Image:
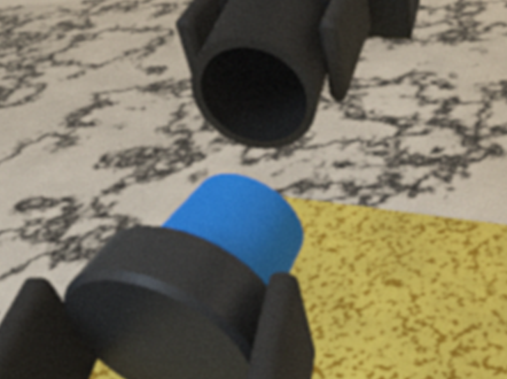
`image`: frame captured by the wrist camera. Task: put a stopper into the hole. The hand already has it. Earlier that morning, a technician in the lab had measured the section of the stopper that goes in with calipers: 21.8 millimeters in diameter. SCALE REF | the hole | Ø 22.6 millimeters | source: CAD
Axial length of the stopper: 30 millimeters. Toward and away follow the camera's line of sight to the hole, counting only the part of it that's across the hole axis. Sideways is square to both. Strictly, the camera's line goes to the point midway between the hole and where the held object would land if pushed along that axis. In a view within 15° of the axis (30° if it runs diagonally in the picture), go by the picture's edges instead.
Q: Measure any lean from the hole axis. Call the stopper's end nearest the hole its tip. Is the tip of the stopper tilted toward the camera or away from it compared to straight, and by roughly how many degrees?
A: Toward the camera, 6°
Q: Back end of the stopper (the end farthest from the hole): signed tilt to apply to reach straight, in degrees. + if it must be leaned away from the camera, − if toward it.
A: -6°
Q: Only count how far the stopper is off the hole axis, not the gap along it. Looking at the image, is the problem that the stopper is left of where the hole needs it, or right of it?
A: It's right of it.
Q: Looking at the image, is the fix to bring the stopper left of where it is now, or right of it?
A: The fix is to bring it left.
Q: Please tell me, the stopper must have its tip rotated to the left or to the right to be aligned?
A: To the left.
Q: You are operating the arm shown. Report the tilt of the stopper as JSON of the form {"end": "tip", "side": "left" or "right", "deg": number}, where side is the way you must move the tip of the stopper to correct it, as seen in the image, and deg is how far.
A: {"end": "tip", "side": "left", "deg": 12}
